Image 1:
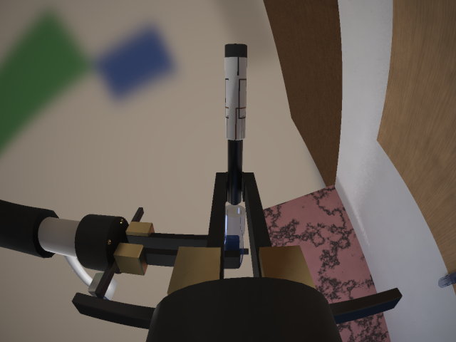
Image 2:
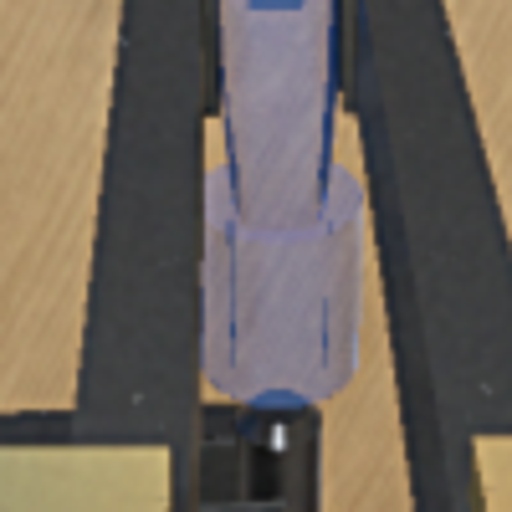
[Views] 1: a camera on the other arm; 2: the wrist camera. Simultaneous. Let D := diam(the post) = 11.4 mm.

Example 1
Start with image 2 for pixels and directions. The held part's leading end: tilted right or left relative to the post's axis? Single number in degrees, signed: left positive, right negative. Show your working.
Leading end at (279,359)
30 mm back along its center line: (278,154)
If it were straight, that would be at (279,153)
The difference has a component of 1.0 px left
At about 8.78 px/mm, that's 1.0 / 8.78 = 0.1 mm
Its back end leans asin(0.1 / 30) = 0° that way
Final answer: 0
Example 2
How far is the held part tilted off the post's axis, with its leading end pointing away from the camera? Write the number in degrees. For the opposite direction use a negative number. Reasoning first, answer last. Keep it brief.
If it were straight, the held part would be seen about 51° from end-on
It's seen about 51° from end-on
Its back end leans 51 - 51 = 0°
Final answer: 0
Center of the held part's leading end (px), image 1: (234,210)
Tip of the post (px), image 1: (234,202)
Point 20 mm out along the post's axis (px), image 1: (234,221)
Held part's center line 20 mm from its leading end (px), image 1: (233,228)
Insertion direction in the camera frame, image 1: [0.00, -0.91, -0.42]
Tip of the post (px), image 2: (278,406)
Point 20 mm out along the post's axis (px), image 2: (278,280)
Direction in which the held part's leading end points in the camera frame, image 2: [0.03, 0.93, 0.37]
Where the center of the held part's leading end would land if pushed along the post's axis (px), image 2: (279,407)
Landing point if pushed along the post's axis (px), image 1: (234,202)
